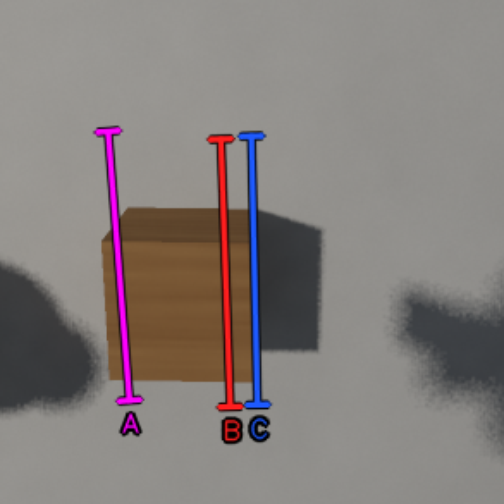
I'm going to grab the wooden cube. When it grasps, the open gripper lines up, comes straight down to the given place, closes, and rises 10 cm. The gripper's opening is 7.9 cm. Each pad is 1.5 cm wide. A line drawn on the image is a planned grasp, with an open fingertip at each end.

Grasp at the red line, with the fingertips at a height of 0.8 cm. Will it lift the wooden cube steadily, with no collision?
Yes.
